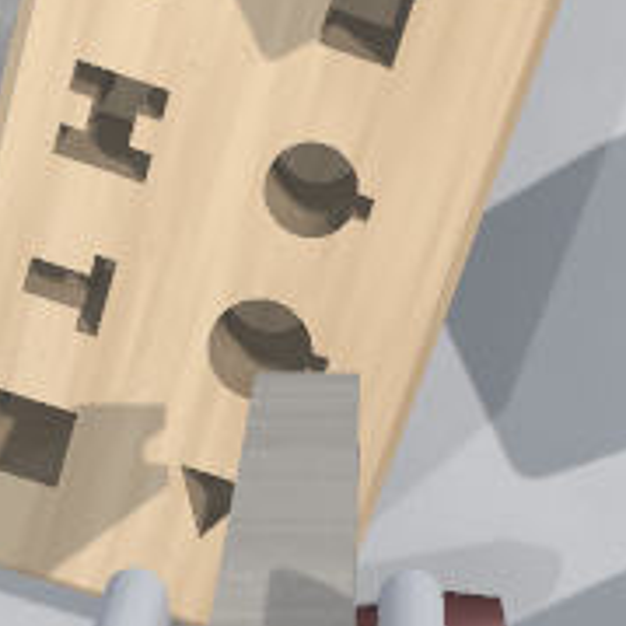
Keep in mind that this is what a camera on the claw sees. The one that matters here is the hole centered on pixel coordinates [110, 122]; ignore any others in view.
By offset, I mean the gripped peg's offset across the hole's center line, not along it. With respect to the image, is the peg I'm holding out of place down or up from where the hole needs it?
down

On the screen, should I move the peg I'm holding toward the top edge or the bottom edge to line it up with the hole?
top

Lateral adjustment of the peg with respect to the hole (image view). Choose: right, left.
Left

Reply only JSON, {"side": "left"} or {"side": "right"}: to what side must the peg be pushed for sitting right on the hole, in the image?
{"side": "left"}

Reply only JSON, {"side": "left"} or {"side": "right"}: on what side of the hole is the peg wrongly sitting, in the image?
{"side": "right"}

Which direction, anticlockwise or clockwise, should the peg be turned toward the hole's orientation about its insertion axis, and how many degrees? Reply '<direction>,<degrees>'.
clockwise,19
